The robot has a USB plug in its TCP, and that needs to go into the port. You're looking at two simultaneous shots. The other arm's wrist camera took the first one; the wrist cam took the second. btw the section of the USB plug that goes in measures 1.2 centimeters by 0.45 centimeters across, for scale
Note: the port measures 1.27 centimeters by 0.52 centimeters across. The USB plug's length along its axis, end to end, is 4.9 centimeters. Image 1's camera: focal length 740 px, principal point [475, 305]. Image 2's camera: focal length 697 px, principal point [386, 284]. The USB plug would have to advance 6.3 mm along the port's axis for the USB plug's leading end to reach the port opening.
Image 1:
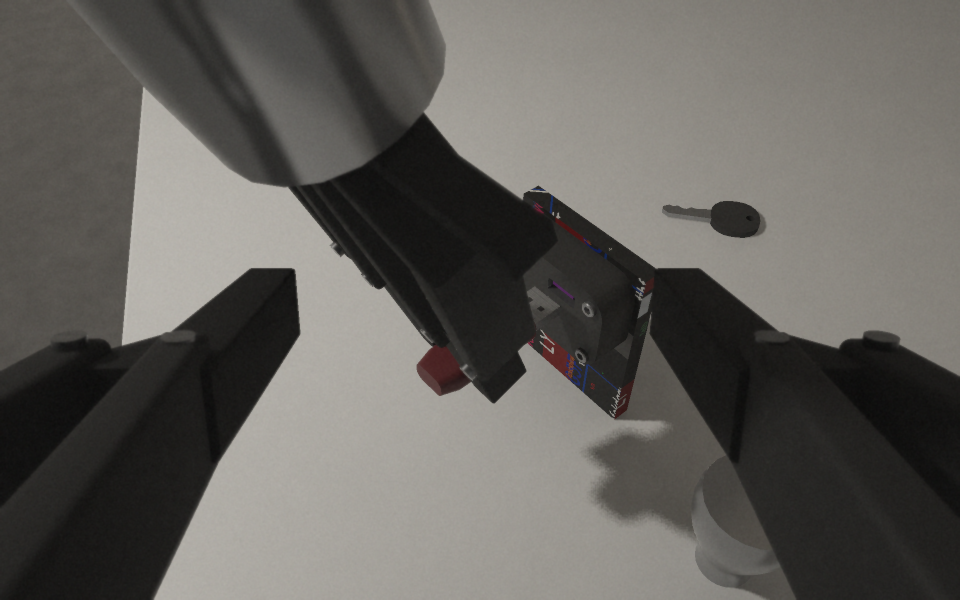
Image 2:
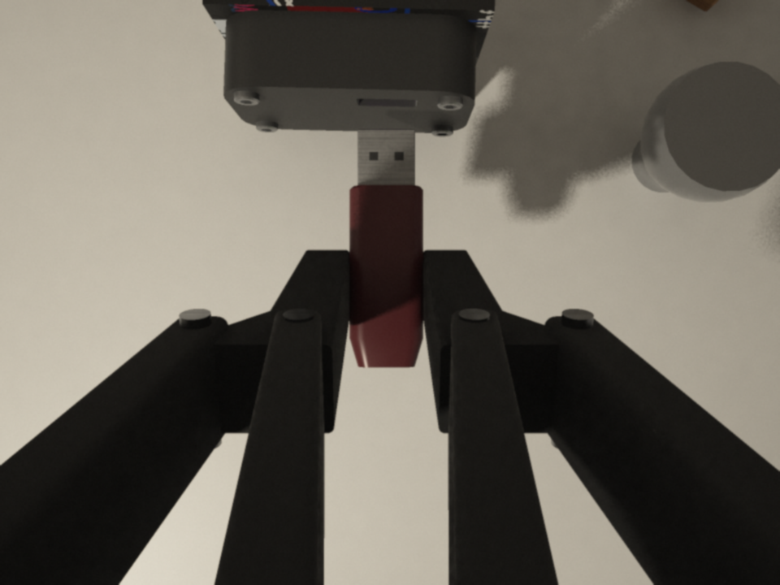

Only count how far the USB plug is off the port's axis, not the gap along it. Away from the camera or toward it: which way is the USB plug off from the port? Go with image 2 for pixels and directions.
toward
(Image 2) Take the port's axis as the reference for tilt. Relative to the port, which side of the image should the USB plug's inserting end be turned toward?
Right
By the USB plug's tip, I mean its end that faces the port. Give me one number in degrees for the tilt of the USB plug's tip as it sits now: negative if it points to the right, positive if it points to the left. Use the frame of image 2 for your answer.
+2°
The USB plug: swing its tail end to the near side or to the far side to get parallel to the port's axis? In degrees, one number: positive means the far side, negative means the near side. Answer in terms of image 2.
0
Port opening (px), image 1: [561, 293]
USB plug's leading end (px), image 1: [547, 300]
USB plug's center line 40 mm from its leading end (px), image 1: [453, 363]
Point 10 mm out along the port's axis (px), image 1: [538, 307]
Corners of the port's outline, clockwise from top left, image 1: [548, 277], [575, 298], [573, 309], [547, 288]
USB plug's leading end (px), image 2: [386, 131]
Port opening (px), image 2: [387, 102]
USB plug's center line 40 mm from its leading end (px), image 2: [386, 320]
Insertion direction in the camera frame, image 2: [0.03, -1.00, 0.03]
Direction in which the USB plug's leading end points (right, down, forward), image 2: [0.00, -1.00, 0.03]
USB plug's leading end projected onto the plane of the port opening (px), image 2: [387, 101]
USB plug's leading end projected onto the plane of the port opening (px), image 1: [561, 291]
